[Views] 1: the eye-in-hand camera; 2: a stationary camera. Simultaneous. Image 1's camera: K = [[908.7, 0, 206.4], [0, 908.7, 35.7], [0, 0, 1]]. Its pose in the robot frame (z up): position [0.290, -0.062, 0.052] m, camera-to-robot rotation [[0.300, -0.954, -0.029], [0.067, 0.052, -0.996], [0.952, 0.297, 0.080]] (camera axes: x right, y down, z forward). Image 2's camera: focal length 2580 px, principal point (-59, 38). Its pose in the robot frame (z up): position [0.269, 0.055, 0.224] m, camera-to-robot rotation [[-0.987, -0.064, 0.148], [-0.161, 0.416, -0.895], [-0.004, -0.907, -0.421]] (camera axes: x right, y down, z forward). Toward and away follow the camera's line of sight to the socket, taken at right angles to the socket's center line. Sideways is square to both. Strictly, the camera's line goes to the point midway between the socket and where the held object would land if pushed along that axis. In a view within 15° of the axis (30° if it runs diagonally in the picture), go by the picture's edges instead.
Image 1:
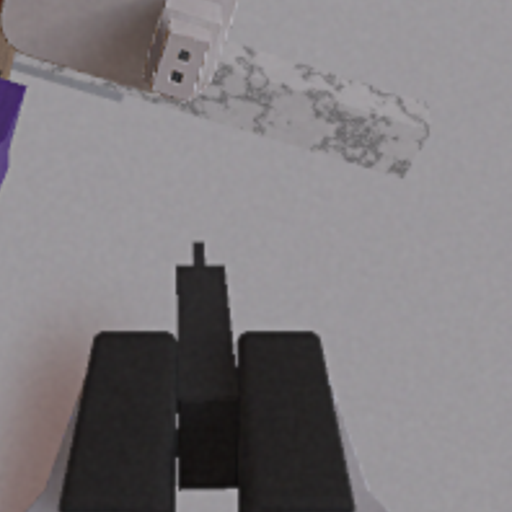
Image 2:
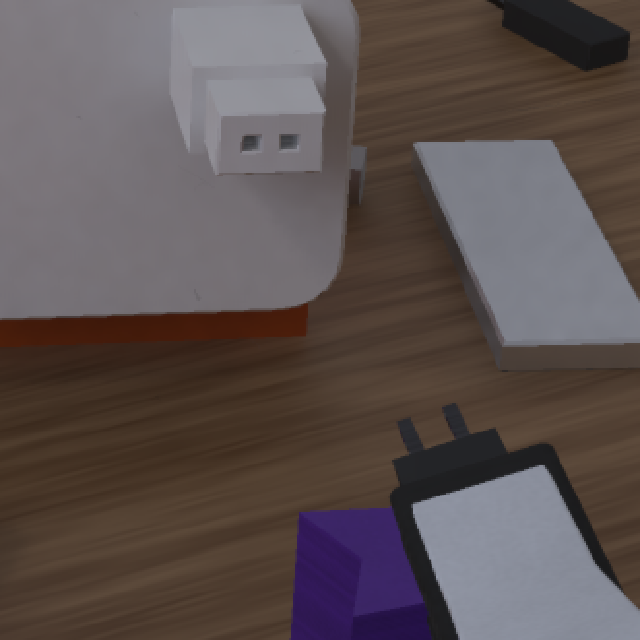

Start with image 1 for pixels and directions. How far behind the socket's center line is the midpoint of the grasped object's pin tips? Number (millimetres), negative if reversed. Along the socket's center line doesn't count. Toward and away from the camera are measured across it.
+5
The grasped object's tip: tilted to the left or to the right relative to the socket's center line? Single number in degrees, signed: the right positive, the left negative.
-2
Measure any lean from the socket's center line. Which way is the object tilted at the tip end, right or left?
Left
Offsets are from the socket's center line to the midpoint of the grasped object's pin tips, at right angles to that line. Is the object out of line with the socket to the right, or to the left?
right
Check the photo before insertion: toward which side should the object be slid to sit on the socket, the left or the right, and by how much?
The left, 5 mm
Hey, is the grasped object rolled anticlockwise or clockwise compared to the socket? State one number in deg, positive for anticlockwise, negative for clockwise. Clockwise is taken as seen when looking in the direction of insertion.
+18
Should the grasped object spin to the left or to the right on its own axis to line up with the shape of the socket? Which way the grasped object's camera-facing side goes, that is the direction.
right
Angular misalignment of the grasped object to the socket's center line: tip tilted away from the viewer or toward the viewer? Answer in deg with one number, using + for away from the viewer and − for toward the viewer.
-1
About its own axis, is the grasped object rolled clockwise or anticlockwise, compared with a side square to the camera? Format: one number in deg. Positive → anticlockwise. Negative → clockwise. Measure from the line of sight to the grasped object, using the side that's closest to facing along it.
-3
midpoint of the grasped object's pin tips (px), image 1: (198, 263)
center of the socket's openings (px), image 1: (179, 67)
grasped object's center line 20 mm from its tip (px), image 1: (203, 352)
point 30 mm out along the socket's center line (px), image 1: (175, 114)
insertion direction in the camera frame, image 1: [0.00, -0.26, 0.97]
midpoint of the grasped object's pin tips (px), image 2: (427, 417)
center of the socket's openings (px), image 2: (270, 143)
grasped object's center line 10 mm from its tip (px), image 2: (450, 467)
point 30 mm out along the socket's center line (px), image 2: (313, 253)
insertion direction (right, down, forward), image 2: [-0.06, -0.42, 0.91]
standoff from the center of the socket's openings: 76 mm
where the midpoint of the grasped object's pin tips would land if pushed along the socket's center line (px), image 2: (296, 103)
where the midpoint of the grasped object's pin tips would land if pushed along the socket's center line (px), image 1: (201, 88)
